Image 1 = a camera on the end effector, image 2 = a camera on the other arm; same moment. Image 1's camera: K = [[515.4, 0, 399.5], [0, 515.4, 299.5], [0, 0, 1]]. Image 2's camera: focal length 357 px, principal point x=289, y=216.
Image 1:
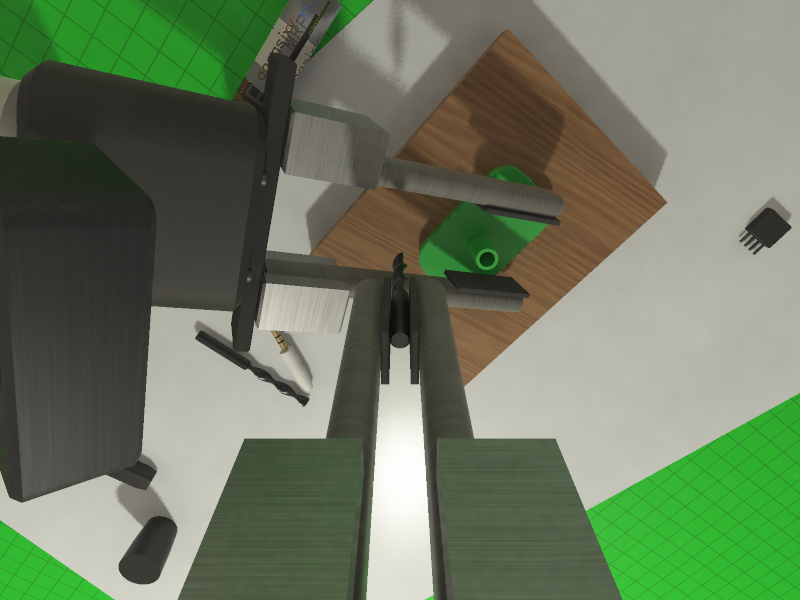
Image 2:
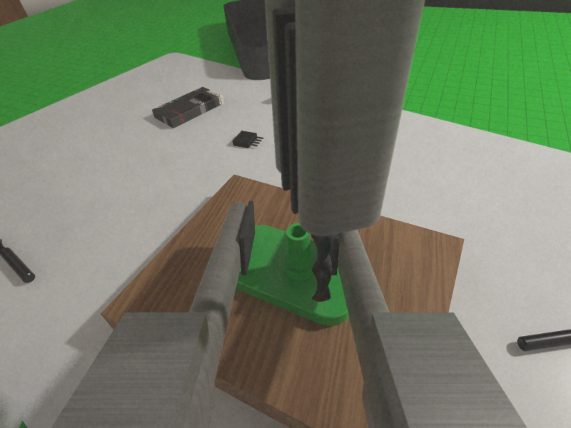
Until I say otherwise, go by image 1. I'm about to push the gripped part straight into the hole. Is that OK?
No. Shift the gripped part 34.2 mm right and 12.3 mm away from the camera. Then push it straight in.
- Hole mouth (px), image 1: x=487, y=259
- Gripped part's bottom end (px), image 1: x=400, y=259
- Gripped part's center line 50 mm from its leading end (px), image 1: x=400, y=309
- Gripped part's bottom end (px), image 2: x=321, y=297
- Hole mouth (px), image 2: x=298, y=231
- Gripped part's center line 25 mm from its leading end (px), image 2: x=322, y=244
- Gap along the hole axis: 7.9 mm
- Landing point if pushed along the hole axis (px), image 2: x=321, y=311
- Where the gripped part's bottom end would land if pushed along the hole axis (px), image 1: x=400, y=253
